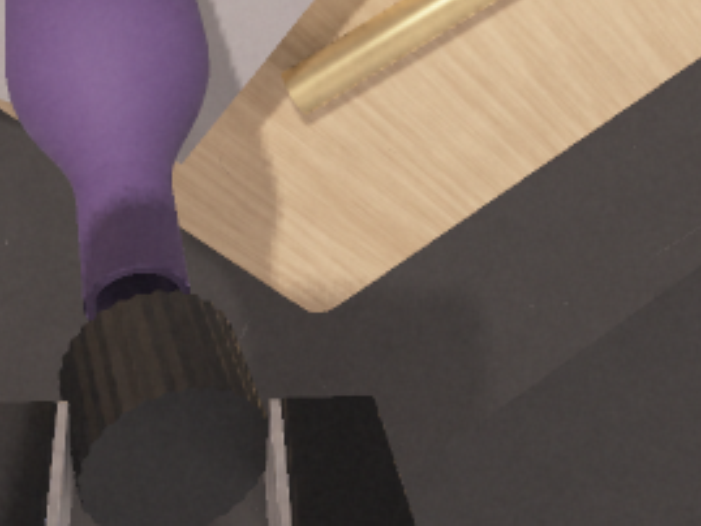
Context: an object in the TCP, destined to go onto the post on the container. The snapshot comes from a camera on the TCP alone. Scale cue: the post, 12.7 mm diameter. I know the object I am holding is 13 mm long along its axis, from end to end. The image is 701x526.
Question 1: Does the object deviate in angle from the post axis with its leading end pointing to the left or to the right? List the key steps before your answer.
Leading end at (148, 363)
10 mm back along its center line: (169, 437)
If it were straight, that would be at (159, 449)
The difference has a component of 11.2 px to the right
At about 9.81 px/mm, that's 11.2 / 9.81 = 1.1 mm
Its back end leans asin(1.1 / 10) = 6° that way, so its leading end points to the left
Final answer: left
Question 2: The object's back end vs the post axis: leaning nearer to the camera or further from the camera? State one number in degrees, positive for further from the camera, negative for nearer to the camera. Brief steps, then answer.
Leading end at (148, 363)
10 mm back along its center line: (169, 437)
If it were straight, that would be at (159, 449)
The difference has a component of 8.6 px nearer to the camera
At about 5.61 px/mm, that's 8.6 / 5.61 = 1.5 mm
Its back end leans asin(1.5 / 10) = 9° that way, so its leading end points further from the camera
Final answer: -9
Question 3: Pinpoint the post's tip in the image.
(137, 302)
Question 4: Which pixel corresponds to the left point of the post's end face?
(83, 312)
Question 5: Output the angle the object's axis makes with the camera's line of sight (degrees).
47°
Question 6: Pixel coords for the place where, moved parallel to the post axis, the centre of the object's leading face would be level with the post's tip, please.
(141, 302)
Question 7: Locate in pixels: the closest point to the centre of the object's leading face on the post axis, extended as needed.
(145, 363)
